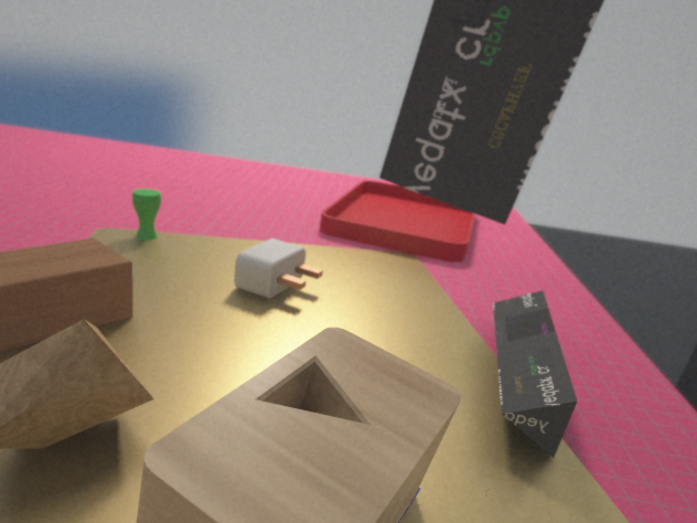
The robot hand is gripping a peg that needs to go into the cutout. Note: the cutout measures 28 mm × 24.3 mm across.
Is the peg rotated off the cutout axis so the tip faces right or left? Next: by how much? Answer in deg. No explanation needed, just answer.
0°
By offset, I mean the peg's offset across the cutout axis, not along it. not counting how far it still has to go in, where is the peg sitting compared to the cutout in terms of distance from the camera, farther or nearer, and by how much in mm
nearer, 5 mm
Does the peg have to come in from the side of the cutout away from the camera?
No
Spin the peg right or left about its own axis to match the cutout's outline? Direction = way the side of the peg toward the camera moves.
right
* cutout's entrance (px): x=314, y=391
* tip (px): x=450, y=194
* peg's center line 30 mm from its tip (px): x=509, y=38
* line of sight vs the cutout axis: 54°
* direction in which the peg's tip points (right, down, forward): [-0.22, 0.84, 0.49]
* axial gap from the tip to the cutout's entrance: 63 mm
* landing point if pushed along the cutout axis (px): x=364, y=421
